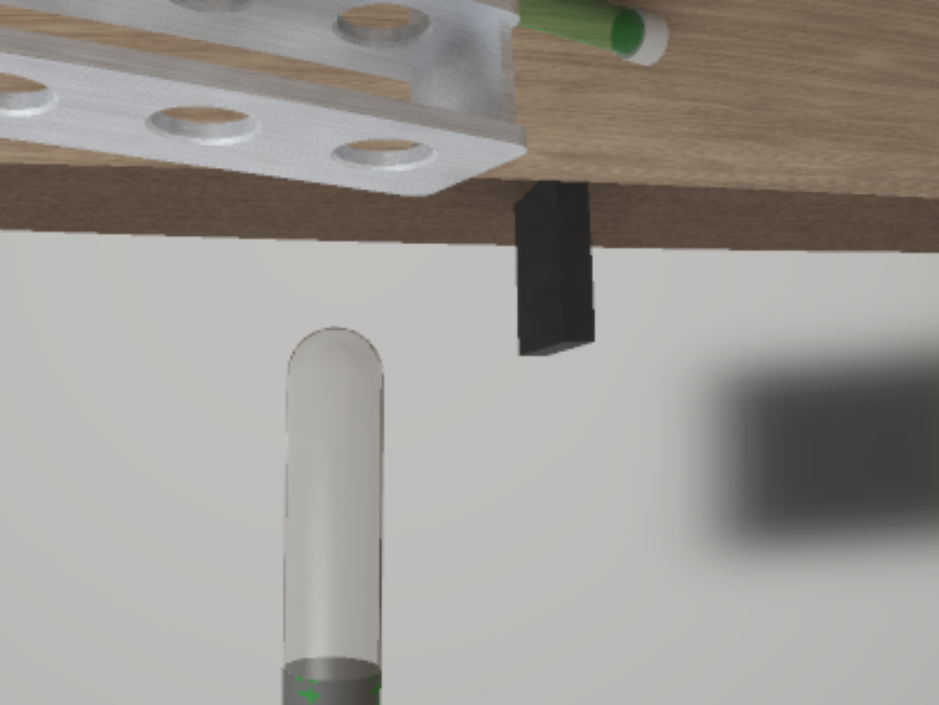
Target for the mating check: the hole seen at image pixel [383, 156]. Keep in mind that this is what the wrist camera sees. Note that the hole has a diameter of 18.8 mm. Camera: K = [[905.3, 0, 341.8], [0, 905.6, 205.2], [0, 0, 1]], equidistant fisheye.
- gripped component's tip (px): [335, 328]
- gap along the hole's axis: 35.3 mm
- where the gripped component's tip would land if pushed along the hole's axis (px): [338, 119]
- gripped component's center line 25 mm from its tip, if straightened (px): [333, 484]
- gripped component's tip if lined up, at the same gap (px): [383, 341]

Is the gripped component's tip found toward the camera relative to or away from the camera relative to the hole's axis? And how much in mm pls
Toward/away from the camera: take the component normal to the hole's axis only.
toward, 20.5 mm

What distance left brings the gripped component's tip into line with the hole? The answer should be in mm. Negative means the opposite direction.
-8.2

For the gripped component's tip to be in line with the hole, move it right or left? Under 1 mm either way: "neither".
right
